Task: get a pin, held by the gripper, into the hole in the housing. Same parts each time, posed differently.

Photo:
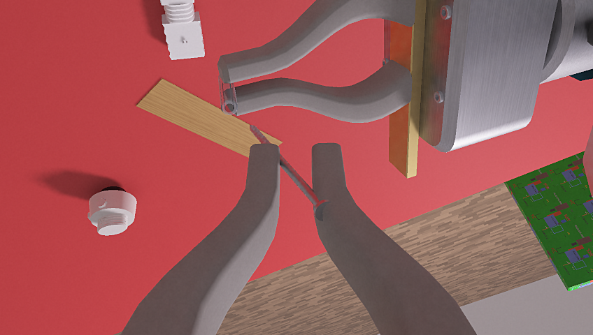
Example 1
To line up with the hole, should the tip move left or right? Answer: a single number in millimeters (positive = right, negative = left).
-6.0
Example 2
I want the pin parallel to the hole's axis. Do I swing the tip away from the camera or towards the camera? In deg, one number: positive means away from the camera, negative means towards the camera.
-6
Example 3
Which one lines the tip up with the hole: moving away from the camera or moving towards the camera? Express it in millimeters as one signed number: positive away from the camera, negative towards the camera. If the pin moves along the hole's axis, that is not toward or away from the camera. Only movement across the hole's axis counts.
-2.6
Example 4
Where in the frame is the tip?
(250, 125)
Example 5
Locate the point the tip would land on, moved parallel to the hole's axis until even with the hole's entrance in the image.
(247, 112)

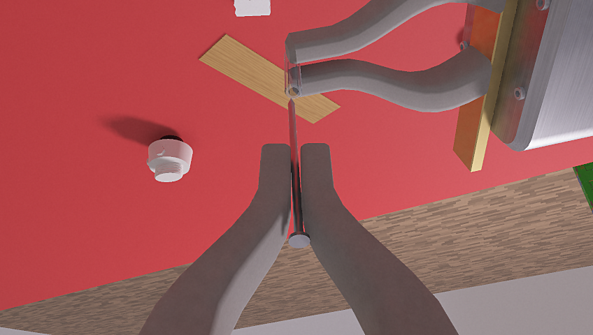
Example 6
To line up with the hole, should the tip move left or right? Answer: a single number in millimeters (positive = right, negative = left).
0.9
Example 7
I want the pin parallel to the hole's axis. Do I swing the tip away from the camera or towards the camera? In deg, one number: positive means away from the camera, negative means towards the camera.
3
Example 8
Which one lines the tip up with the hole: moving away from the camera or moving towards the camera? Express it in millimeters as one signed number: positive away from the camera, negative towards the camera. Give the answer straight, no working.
0.0
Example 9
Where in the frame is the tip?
(290, 98)
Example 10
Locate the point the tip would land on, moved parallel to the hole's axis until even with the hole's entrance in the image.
(290, 91)

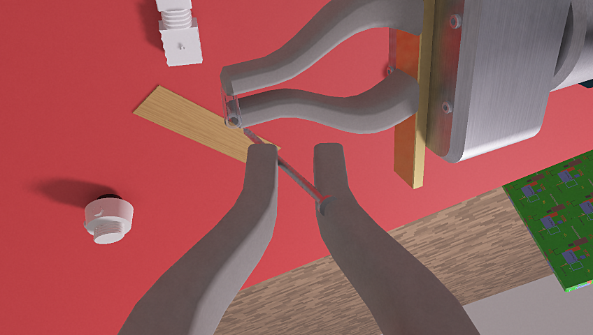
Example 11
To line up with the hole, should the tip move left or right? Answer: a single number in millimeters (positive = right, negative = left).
-2.9
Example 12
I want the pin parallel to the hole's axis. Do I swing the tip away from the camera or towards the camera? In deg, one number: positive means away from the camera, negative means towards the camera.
-8
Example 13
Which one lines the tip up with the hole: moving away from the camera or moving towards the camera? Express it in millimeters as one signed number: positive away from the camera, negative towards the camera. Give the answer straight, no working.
-2.0
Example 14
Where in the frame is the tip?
(243, 128)
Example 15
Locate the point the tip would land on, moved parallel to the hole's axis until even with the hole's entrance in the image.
(242, 125)

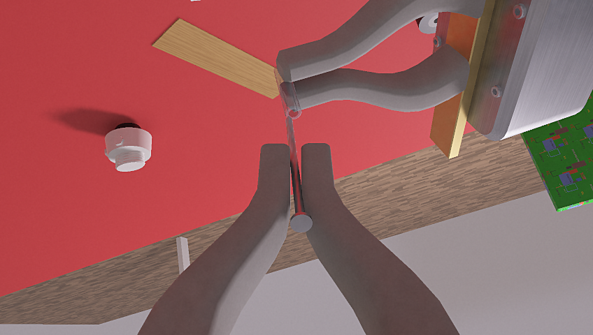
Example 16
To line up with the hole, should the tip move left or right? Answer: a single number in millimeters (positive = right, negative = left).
1.9
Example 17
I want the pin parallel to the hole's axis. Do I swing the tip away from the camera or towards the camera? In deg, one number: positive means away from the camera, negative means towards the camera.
-16
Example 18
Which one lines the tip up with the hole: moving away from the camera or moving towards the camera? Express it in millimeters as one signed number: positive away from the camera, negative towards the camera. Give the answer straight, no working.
1.7
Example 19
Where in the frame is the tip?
(288, 116)
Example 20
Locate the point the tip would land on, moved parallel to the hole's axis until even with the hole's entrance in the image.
(287, 111)

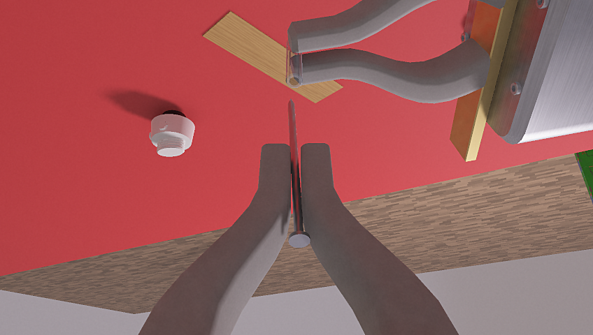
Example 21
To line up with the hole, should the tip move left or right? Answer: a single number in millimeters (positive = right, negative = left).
1.2
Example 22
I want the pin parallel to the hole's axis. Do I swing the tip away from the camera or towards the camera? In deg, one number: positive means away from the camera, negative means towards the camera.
-1
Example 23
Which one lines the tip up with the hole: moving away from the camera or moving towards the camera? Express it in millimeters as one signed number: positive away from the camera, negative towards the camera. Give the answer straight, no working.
-0.4
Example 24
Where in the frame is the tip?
(290, 98)
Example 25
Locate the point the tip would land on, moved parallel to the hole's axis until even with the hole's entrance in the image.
(290, 82)

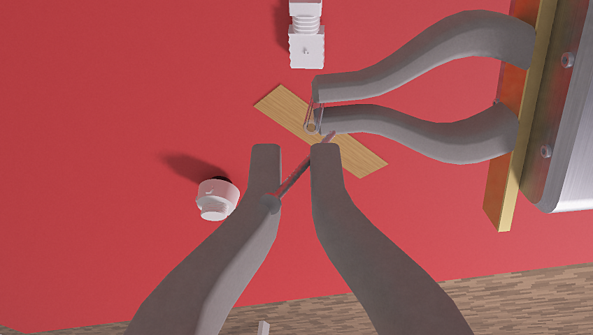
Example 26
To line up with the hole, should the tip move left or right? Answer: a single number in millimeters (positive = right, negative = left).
-8.2
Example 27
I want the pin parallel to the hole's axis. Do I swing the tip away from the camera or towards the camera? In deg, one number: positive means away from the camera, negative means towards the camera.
-9
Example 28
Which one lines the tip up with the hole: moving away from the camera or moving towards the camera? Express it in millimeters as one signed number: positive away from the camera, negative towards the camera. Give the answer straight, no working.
3.0
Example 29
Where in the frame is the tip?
(334, 130)
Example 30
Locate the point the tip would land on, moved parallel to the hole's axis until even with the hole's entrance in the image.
(335, 124)

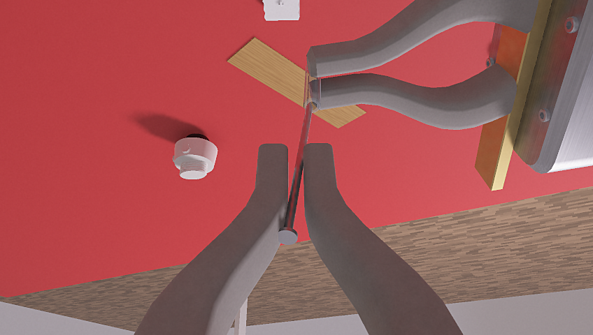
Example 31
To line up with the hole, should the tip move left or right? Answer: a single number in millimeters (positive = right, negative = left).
0.6
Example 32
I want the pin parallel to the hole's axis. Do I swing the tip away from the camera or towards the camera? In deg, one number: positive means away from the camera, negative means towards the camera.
0
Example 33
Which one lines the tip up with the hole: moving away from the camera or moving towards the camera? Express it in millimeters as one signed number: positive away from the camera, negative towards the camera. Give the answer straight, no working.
2.8
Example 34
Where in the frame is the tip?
(310, 102)
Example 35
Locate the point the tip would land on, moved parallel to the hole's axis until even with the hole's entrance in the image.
(310, 98)

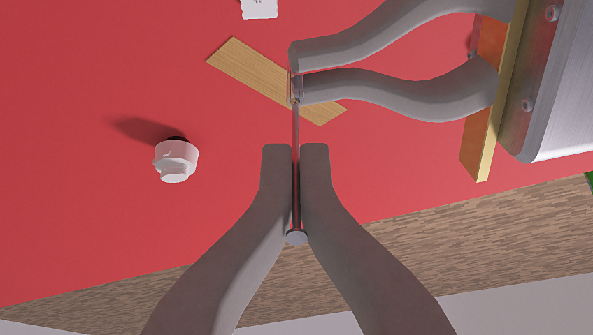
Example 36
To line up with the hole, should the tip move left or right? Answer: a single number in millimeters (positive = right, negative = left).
0.0
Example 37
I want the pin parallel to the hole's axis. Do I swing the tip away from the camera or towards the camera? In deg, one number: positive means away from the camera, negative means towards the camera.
0
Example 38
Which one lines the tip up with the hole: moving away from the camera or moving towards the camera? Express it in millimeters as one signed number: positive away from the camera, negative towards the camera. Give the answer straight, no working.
0.0
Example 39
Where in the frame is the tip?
(295, 102)
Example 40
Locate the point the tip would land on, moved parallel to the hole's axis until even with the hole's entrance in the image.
(295, 101)
